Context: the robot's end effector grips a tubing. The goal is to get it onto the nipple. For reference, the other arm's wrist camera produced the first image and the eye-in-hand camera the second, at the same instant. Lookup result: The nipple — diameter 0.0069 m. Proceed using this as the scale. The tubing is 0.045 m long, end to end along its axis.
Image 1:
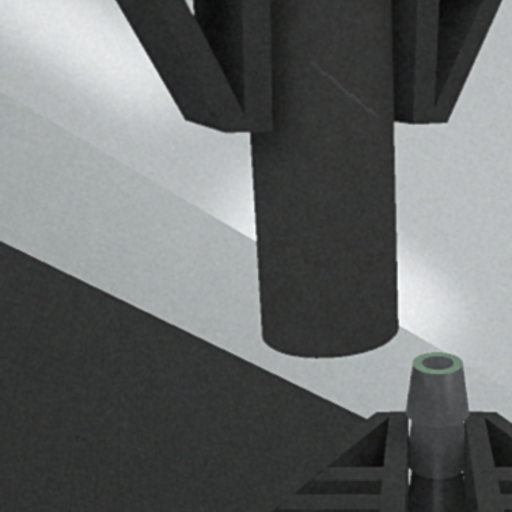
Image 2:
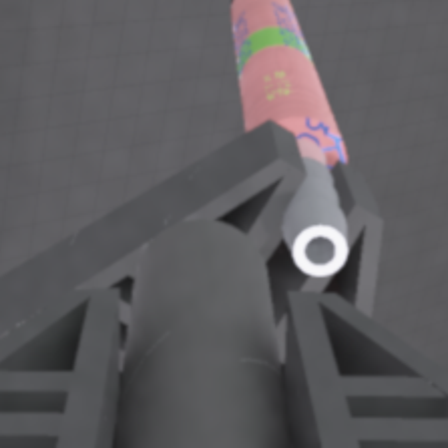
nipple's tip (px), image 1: [437, 362]
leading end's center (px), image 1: [331, 333]
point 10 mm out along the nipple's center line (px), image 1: [438, 272]
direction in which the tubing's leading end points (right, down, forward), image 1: [0.02, 0.98, 0.18]
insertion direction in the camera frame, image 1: [0.00, 0.98, 0.21]
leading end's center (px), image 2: [201, 281]
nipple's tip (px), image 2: [320, 250]
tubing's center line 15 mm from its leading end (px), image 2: [201, 362]
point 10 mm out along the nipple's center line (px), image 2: [332, 299]
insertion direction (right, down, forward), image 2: [0.00, -0.19, 0.98]
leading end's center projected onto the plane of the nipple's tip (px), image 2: [201, 252]
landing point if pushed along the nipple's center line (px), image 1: [333, 391]
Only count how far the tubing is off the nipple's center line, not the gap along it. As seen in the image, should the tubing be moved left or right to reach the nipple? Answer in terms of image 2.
Right
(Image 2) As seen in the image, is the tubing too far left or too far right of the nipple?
Too far left
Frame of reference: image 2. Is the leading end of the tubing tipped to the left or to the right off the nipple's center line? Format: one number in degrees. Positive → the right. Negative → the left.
0
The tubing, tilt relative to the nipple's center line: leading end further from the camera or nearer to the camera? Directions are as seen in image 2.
further
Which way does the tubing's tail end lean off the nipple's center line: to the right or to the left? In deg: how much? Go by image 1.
left, 1°
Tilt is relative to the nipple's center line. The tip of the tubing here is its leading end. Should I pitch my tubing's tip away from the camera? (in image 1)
Yes.
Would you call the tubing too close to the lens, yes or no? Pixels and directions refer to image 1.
Yes
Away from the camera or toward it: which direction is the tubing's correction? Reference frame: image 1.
Away from the camera.
